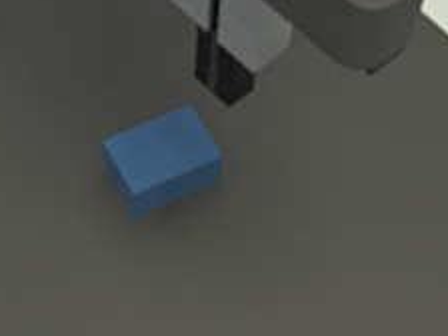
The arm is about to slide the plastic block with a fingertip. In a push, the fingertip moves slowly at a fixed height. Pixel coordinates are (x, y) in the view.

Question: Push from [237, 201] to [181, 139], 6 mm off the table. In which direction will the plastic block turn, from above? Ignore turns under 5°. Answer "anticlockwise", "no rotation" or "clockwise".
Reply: anticlockwise
